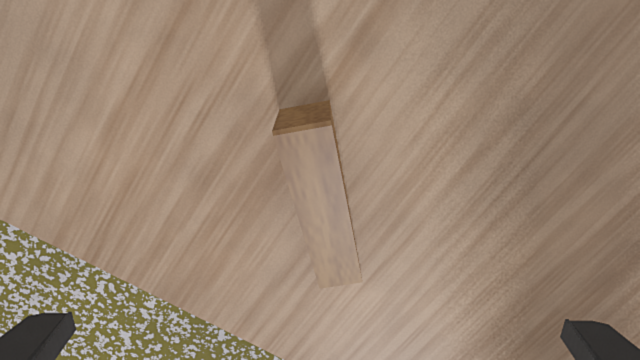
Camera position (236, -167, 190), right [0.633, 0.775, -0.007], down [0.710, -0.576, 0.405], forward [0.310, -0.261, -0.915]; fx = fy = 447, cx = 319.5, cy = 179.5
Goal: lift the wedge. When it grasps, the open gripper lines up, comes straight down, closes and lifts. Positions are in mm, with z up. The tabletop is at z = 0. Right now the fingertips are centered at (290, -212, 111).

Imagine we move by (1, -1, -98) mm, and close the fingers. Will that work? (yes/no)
yes

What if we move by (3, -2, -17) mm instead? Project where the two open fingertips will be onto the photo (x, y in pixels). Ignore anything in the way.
(111, 286) and (530, 292)

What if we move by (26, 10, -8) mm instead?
(199, 343) and (633, 349)
